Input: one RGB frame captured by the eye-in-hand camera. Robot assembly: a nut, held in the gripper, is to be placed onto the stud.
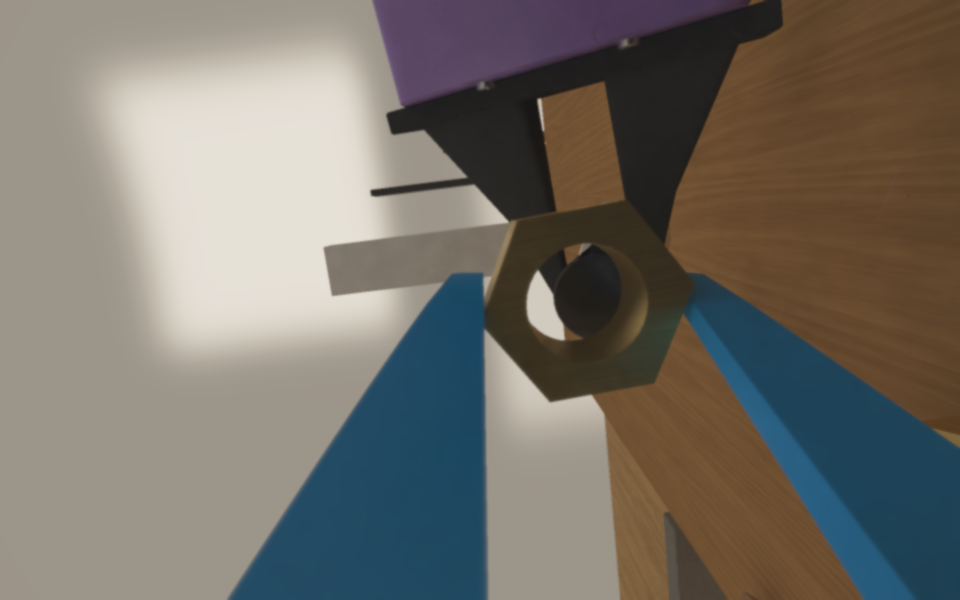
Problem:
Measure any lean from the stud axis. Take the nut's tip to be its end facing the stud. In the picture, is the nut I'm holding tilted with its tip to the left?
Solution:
Yes
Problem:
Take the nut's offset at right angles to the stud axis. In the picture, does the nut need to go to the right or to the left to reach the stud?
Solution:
It needs to go to the right.
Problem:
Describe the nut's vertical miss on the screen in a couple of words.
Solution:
Too far up
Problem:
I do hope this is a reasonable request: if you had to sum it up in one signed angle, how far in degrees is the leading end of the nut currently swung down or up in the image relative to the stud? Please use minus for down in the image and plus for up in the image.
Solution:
-5°
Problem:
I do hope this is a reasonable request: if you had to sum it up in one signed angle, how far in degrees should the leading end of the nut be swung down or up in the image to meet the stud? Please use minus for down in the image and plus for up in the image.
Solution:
+5°
